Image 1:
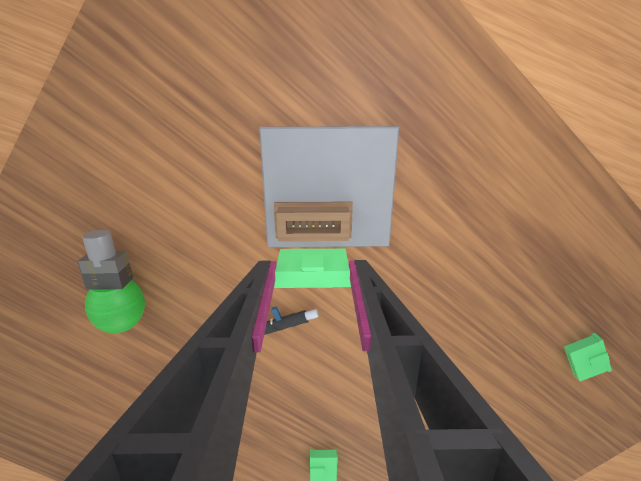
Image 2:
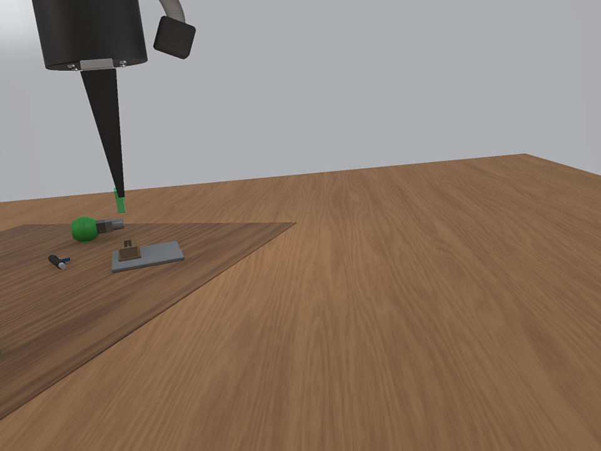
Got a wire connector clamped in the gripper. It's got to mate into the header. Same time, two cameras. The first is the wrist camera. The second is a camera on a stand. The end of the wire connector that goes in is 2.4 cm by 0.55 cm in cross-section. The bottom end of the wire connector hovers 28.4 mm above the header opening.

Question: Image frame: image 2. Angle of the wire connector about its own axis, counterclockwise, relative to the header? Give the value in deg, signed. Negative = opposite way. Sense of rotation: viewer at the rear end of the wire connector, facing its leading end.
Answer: 0

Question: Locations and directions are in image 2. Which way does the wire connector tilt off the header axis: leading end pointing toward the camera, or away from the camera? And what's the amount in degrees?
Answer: 0°

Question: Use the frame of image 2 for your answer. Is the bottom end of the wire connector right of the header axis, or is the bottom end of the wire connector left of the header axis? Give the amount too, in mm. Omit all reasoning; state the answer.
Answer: 0.0 mm

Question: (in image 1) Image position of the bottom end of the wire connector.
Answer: (312, 255)

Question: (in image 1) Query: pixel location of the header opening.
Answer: (313, 227)

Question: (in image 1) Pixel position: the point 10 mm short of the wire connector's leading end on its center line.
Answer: (312, 267)

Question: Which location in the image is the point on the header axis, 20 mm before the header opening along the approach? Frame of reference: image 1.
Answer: (313, 245)

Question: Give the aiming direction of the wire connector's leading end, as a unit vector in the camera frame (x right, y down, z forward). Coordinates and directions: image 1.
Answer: [-0.01, -0.40, 0.92]

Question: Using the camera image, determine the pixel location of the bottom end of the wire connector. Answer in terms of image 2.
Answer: (121, 210)

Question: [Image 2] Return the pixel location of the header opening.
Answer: (127, 243)

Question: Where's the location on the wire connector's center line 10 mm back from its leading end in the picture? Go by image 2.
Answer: (119, 198)

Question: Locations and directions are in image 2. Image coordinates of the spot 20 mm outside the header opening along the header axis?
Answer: (123, 220)

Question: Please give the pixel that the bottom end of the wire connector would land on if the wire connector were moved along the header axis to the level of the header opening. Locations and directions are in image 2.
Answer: (127, 243)

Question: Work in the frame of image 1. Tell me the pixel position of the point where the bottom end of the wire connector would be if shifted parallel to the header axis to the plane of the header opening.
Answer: (313, 227)

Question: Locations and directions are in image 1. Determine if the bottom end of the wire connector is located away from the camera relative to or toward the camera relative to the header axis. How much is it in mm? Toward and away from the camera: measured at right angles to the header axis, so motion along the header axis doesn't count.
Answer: 0.0 mm

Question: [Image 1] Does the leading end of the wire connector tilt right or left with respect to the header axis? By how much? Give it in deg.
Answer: 0°
